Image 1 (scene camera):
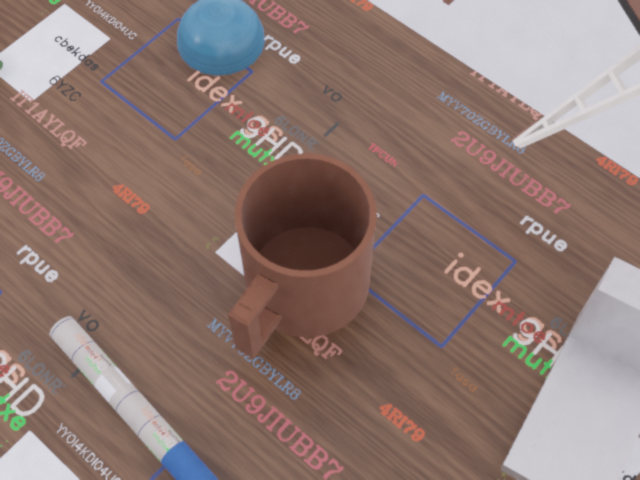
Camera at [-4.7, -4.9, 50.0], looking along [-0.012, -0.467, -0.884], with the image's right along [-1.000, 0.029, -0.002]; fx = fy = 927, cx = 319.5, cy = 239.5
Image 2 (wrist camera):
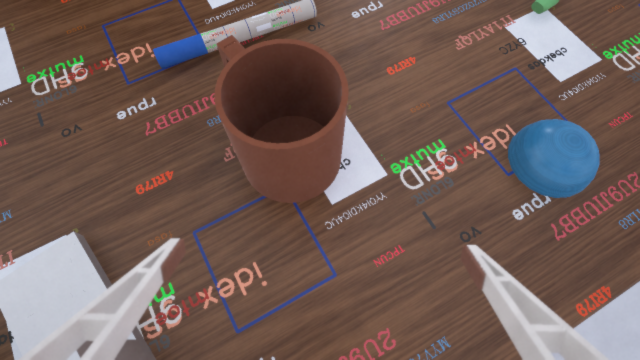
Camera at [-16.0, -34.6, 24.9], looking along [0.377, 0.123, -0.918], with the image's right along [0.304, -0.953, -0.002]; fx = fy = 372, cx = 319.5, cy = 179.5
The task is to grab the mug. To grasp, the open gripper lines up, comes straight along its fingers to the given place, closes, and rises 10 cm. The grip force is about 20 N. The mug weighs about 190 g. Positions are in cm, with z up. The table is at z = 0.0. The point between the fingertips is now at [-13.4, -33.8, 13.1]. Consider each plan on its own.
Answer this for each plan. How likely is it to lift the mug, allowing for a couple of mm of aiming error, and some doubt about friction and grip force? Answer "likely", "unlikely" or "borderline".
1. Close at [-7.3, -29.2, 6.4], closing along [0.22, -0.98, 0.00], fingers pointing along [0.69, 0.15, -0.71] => unlikely
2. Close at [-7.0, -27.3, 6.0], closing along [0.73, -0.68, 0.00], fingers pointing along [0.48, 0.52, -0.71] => unlikely
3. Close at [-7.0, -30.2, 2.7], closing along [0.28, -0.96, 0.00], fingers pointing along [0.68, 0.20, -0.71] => unlikely
